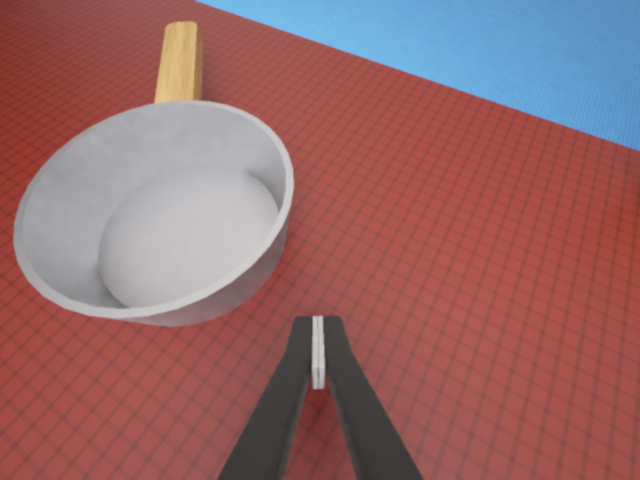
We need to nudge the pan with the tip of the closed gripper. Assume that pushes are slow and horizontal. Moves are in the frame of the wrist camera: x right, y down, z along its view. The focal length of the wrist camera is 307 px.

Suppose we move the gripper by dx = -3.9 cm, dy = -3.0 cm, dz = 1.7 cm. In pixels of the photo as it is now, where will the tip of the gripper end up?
(242, 258)

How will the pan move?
It slides along with almost no turn.
